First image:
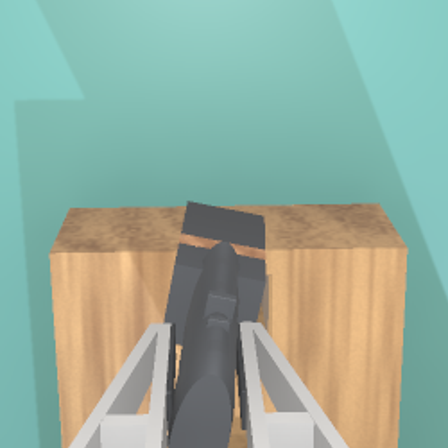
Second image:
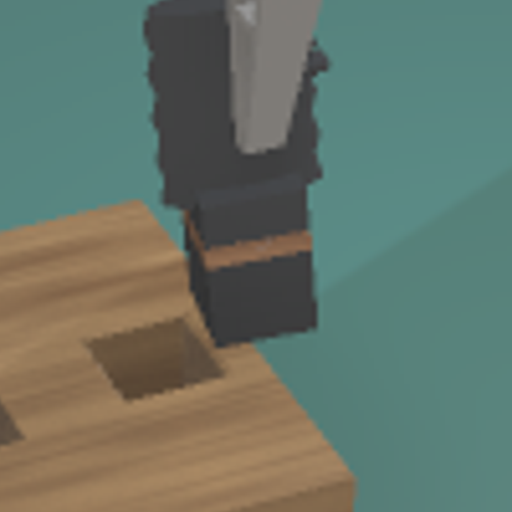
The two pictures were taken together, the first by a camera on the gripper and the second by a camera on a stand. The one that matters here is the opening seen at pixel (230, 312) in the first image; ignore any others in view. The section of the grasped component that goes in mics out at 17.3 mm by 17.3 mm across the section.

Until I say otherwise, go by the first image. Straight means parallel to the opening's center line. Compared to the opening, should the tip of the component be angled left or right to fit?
Left.
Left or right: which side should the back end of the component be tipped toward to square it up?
Right
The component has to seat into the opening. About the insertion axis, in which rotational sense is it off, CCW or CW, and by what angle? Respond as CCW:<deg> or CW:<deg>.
CW:11.0
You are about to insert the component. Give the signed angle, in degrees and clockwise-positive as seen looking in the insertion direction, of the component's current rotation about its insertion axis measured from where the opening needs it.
+11.0°
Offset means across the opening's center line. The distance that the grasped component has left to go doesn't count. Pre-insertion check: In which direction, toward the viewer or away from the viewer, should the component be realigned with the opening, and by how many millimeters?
Away from the viewer, 18.9 mm
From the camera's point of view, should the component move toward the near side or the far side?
Toward the far side.
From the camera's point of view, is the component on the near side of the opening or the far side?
The near side.
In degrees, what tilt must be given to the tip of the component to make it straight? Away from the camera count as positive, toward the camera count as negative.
+3.5°
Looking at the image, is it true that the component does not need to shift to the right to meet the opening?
No
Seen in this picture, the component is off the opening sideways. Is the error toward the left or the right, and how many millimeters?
Toward the left, 1.4 mm
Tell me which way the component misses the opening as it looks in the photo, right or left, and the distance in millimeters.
Left, 1.4 millimeters
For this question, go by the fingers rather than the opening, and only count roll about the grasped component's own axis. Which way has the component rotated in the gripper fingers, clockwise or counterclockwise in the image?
Clockwise
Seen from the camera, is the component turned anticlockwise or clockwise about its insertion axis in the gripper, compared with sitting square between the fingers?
Clockwise
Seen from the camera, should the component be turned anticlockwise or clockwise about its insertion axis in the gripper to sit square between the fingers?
Anticlockwise
